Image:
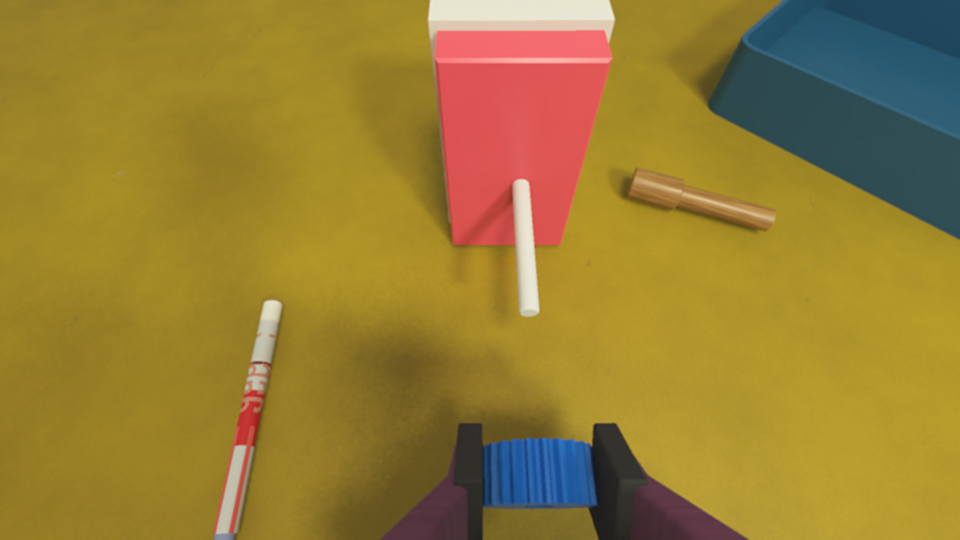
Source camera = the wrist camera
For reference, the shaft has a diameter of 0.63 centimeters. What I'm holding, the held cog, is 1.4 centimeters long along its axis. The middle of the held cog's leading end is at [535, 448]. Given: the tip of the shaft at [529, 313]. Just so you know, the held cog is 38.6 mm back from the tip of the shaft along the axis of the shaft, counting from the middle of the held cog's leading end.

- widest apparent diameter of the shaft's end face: 17 px
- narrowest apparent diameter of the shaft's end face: 7 px
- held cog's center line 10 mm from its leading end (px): [538, 489]
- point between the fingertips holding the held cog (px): [536, 466]
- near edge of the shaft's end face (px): [528, 309]
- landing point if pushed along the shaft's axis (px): [527, 317]
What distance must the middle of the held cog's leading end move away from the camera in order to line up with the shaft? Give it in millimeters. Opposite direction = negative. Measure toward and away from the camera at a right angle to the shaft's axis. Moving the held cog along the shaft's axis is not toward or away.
-3.5
